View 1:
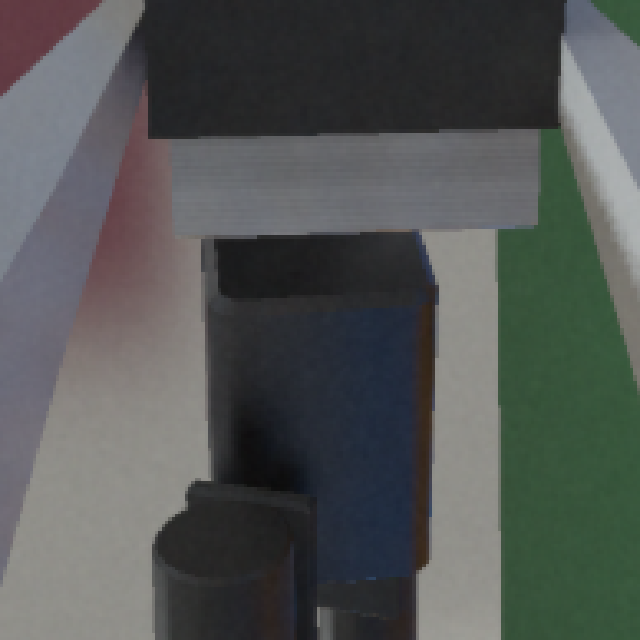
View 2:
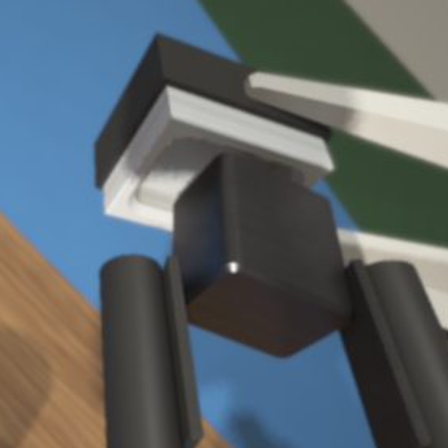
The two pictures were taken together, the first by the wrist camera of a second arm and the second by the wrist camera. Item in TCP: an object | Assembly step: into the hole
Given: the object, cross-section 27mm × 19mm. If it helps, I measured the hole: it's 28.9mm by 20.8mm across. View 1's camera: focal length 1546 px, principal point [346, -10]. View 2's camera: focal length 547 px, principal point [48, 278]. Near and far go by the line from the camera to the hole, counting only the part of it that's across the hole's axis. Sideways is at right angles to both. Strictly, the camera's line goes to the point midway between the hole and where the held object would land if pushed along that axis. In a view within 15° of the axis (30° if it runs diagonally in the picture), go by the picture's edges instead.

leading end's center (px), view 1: [310, 217]
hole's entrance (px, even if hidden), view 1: [341, 156]
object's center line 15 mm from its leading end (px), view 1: [311, 362]
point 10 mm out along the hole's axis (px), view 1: [341, 259]
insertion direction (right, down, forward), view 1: [0.00, -0.97, -0.23]
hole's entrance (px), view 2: [213, 193]
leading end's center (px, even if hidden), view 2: [248, 202]
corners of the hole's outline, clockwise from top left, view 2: [179, 138], [302, 177], [240, 237], [130, 207]
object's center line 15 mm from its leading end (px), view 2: [254, 257]
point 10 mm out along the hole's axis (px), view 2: [220, 229]
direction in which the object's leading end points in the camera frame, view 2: [0.15, -0.79, 0.60]
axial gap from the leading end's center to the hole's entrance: 3.4 mm
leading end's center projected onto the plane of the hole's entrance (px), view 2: [245, 190]
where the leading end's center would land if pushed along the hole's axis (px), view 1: [310, 180]
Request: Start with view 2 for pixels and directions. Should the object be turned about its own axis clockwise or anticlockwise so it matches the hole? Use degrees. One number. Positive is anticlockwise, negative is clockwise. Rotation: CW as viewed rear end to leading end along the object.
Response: 2.8
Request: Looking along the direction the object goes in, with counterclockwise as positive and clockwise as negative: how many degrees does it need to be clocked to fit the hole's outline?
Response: 2.8°
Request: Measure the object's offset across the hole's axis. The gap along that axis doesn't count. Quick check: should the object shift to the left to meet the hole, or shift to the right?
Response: It should shift to the left.
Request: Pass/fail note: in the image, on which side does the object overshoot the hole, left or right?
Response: Right
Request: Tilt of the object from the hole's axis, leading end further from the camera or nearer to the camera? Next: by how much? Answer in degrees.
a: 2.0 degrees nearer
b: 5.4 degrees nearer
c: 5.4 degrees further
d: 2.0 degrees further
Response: c
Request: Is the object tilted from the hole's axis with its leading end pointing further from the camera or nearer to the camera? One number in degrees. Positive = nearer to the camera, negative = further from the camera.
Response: -5.4
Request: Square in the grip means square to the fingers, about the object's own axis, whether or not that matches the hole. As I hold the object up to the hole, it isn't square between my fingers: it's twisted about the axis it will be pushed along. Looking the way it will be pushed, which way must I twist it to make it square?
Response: Counterclockwise
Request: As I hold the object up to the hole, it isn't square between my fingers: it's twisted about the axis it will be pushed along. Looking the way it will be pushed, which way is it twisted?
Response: Clockwise
